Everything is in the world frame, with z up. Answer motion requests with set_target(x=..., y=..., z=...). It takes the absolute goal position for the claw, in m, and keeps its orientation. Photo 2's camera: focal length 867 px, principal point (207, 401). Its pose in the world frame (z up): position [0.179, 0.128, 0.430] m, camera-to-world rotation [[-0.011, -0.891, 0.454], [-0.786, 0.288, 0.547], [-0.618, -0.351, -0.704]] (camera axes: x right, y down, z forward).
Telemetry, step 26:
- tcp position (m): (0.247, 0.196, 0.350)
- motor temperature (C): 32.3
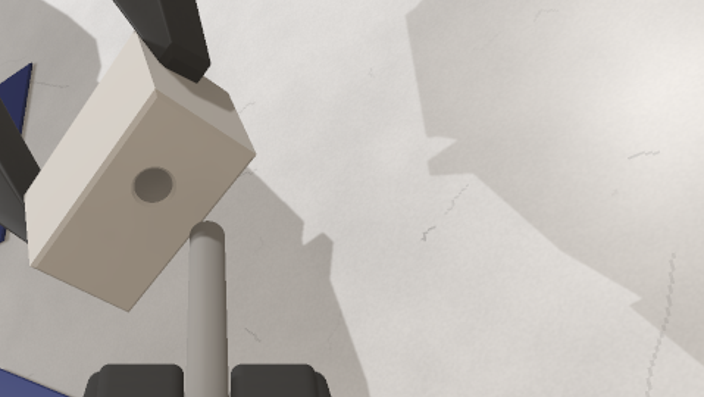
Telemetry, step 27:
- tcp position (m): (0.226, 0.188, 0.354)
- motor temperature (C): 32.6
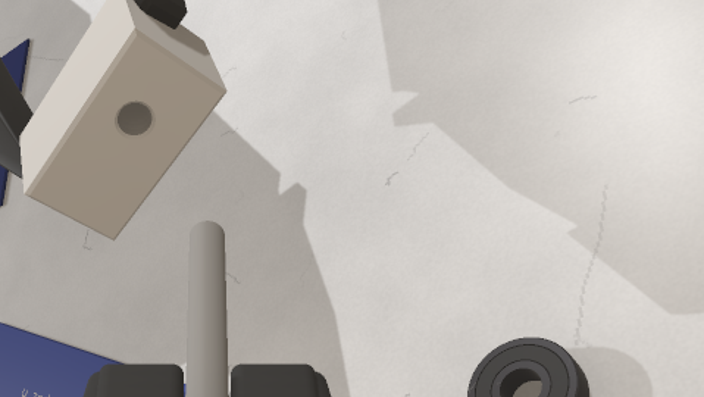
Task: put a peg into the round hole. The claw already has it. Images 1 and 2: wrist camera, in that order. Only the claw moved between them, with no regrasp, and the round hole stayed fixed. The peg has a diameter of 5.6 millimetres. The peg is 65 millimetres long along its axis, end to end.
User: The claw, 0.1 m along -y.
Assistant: set_target(x=0.226, y=0.088, z=0.354)
